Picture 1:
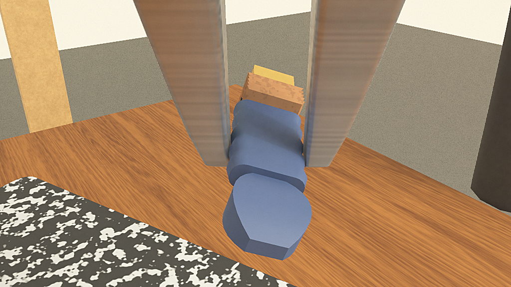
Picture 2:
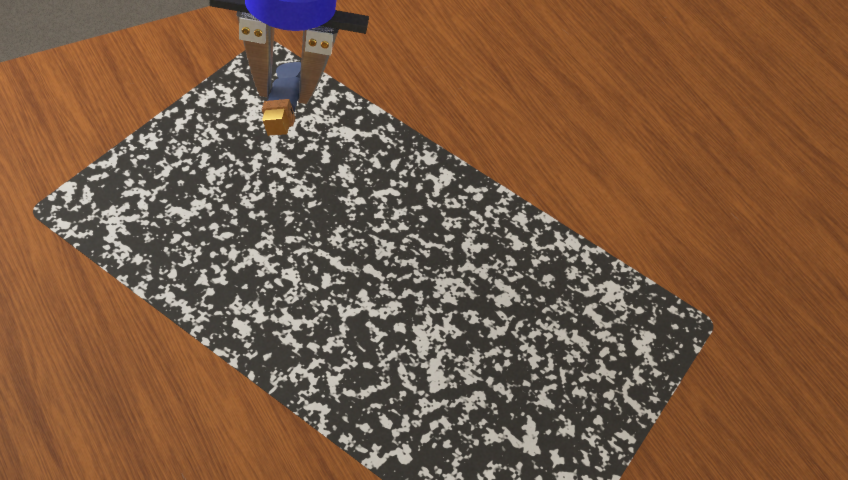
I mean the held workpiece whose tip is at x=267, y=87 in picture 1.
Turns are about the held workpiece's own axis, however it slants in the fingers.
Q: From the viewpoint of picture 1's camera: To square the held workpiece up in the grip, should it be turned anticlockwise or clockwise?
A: Anticlockwise
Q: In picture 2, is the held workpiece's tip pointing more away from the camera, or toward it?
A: Toward
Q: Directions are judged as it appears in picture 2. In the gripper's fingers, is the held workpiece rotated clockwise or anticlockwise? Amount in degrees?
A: Anticlockwise, 18.3°
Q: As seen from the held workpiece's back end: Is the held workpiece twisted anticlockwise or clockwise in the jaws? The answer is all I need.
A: Clockwise
